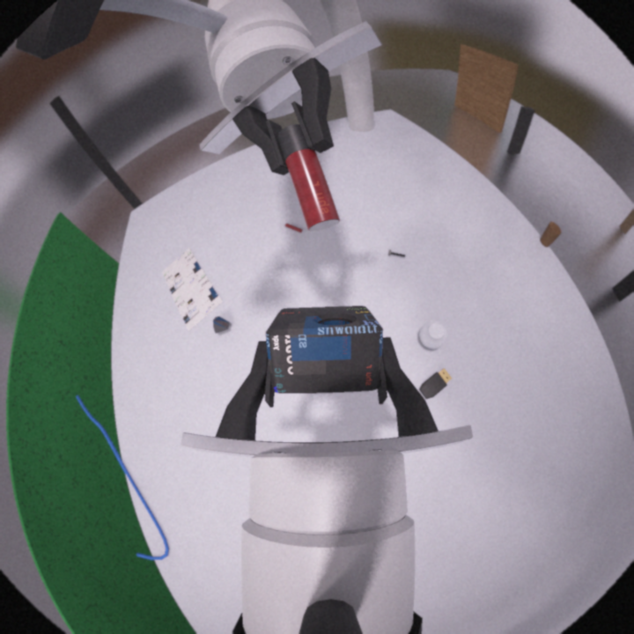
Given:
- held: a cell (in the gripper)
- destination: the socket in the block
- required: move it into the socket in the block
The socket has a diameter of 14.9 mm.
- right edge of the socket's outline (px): [352, 318]
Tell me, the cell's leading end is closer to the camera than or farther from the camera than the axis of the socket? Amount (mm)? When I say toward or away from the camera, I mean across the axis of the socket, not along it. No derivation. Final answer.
5.3 mm farther
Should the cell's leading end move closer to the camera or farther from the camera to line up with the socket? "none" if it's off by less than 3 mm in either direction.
closer
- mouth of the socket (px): [335, 318]
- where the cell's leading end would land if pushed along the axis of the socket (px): [327, 315]
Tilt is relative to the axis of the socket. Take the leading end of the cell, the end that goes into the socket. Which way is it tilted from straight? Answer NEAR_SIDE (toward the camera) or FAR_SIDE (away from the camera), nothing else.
NEAR_SIDE
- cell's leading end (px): [324, 225]
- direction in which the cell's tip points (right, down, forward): [0.29, 0.95, 0.09]
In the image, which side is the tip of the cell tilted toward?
Right
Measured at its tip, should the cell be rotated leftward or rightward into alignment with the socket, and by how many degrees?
Leftward, 15°
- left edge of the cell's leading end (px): [307, 230]
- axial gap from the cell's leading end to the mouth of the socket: 39.0 mm
